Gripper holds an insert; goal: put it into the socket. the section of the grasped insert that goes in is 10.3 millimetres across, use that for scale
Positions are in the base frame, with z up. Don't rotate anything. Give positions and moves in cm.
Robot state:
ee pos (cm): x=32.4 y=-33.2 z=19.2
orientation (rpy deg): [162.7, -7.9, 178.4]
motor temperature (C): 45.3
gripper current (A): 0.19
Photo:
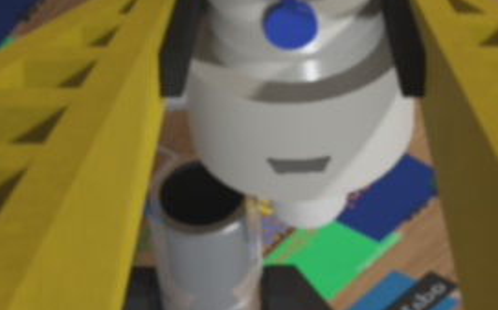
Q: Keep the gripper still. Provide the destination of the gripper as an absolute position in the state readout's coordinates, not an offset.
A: x=32.4 y=-33.2 z=19.2
